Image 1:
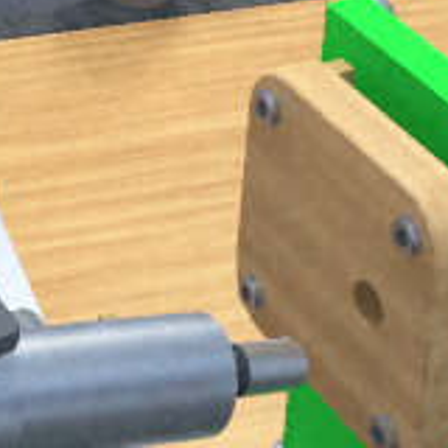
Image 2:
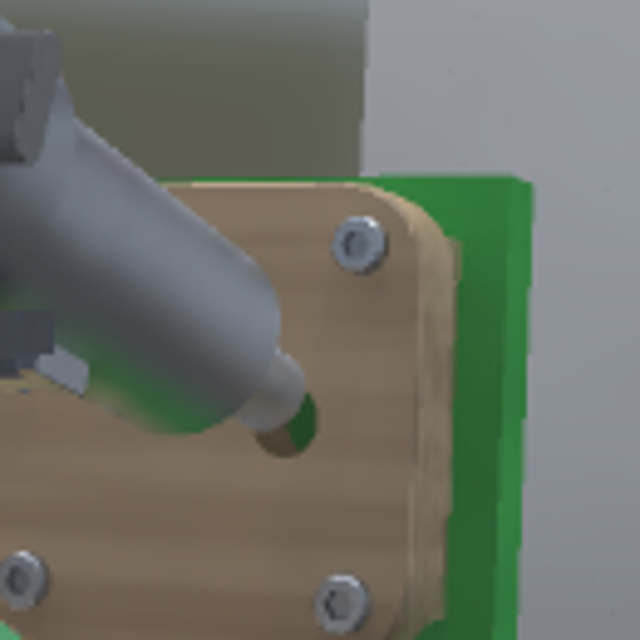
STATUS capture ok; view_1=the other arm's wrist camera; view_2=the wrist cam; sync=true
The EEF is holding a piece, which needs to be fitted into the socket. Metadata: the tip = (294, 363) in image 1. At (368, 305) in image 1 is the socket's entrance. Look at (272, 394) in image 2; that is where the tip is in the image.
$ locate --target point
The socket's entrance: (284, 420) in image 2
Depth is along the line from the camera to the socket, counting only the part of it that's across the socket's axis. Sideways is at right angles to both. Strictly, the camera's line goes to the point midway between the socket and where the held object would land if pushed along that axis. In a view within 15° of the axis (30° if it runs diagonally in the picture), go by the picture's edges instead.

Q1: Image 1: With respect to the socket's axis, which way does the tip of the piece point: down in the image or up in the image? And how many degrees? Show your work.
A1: Tip at (294, 363)
30 mm back along its center line: (77, 388)
If it were straight, that would be at (67, 445)
The difference has a component of 50.6 px up in the image
At about 9.71 px/mm, that's 50.6 / 9.71 = 5.2 mm
Its back end leans asin(5.2 / 30) = 10° that way, so its tip points down in the image
So: 10° down

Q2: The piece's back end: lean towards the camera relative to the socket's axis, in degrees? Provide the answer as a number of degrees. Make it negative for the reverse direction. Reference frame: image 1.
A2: +10

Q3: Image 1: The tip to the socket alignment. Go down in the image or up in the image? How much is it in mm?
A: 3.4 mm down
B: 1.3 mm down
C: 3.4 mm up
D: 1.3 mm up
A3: C

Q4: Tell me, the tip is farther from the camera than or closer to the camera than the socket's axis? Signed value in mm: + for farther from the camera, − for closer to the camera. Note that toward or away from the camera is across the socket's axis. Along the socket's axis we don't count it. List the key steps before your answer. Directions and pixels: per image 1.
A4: Image 1: tip at (294, 363), socket at (368, 305)
Image 2: tip at (272, 394), socket at (284, 420)
Let g be the gap along the axis, d the offset away from image 1's camera, and s the offset downward in image 1
s ≈ 3.4 mm
In image 1 it looks 10.4 mm out along the axis: 0.86 g + 0.51 d = 10.4
In image 2 it looks -1.9 mm across the axis (down is positive): 0.72 d + 0.69 s = -1.9
Solving: g = 15.6 mm, d = -5.9 mm
So: -5.9
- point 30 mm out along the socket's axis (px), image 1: (159, 378)
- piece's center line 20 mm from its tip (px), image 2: (138, 305)
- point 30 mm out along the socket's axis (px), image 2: (86, 409)
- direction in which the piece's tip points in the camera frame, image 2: [0.32, 0.35, 0.88]
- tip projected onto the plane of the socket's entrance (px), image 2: (358, 401)
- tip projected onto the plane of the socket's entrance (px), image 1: (401, 324)
